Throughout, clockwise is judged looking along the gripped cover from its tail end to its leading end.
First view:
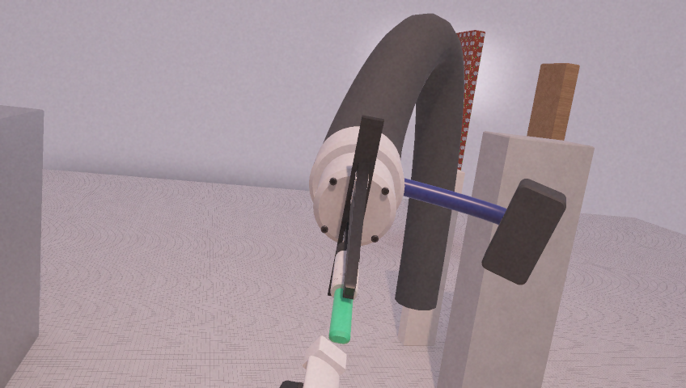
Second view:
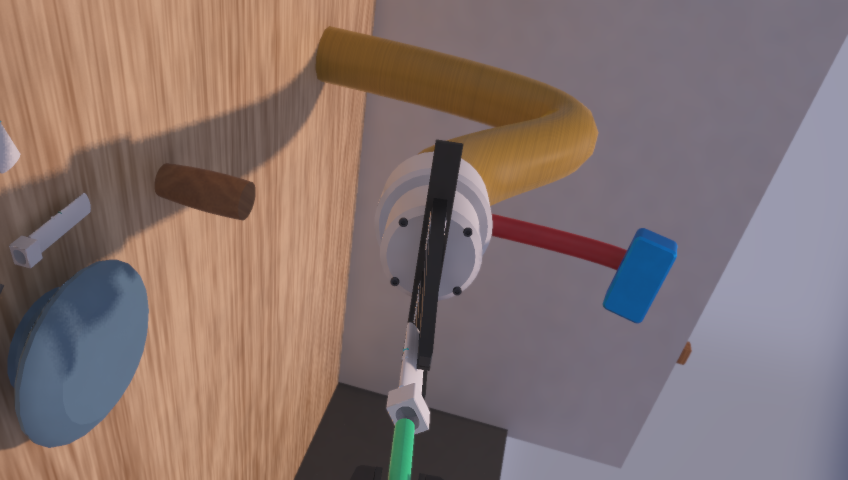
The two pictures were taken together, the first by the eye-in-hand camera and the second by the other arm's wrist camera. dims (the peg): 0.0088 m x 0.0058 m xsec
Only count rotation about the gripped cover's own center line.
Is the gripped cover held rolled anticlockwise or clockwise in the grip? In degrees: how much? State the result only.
31 degrees clockwise
